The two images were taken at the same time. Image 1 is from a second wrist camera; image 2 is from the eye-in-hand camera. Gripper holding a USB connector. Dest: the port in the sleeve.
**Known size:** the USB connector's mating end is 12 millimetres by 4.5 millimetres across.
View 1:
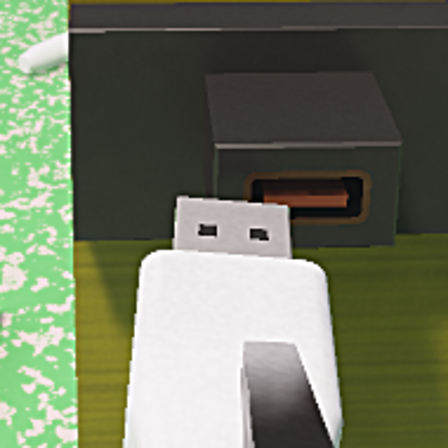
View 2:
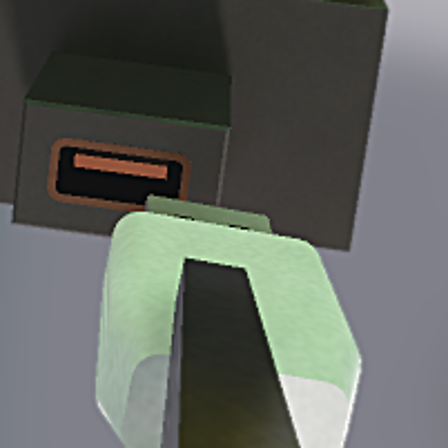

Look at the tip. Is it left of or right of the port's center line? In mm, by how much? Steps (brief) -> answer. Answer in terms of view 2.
Tip at (203, 226), port at (118, 177)
Gap along the axis ≈ 5.9 mm
Pushed straight in, it lands at (205, 202)
Its miss has a component of 89.4 px right
Scale that way ≈ 9.73 px/mm
Offset = 89.4 / 9.73 = 9.2 mm
Final answer: Right, 9.2 mm

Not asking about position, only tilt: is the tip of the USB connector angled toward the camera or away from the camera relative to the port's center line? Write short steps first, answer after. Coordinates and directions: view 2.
Tip at (203, 226)
10 mm back along its center line: (209, 265)
If it were straight, that would be at (200, 272)
The difference has a component of 8.7 px toward the camera
At about 10.42 px/mm, that's 8.7 / 10.42 = 0.8 mm
Its rear end leans asin(0.8 / 10) = 5° that way, so its tip points away from the camera
Final answer: Away

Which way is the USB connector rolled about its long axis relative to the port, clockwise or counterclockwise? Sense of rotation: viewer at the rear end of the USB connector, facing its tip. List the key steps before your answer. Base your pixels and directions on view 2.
Across its tip, its midline runs from (143, 215) to (263, 237)
Matched to the port, that would run from (142, 219) to (264, 233)
So it's rolled about 4° clockwise
Final answer: Clockwise

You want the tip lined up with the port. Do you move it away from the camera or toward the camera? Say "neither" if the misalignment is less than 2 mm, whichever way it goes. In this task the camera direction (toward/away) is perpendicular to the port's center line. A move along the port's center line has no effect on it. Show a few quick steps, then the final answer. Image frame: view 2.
View 2: tip at (203, 226), port at (118, 177)
View 1: tip at (231, 216), port at (306, 198)
Let g be the gap along the axis, d the offset away from view 2's camera, and s the offset to the right in view 2
s ≈ 9.2 mm
In view 2 it looks 2.4 mm out along the axis: 0.38 g + 0.92 d - 0.09 s = 2.4
In view 1 it looks -0.1 mm out along the axis: 0.53 g - 0.81 d - 0.26 s = -0.1
Solving: g = 5.9 mm, d = 1.1 mm
Final answer: neither

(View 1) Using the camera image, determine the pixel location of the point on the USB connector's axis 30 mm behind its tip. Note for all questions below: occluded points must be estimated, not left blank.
(232, 428)

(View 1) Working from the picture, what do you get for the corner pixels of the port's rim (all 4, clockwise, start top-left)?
(251, 178), (363, 176), (361, 217), (250, 219)

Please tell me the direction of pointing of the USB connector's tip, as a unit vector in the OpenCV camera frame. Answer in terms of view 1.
[0.01, -0.41, 0.91]

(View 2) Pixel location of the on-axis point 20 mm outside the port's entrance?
(95, 264)

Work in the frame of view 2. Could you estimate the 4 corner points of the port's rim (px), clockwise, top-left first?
(60, 144), (183, 161), (177, 210), (54, 193)

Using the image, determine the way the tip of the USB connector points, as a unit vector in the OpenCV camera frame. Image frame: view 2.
[-0.02, -0.11, 0.99]

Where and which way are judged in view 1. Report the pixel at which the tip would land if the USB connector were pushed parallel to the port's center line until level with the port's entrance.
(226, 188)

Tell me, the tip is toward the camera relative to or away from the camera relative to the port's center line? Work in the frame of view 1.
Toward

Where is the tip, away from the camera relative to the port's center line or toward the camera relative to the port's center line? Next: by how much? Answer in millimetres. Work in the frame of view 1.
Toward, 3.3 mm
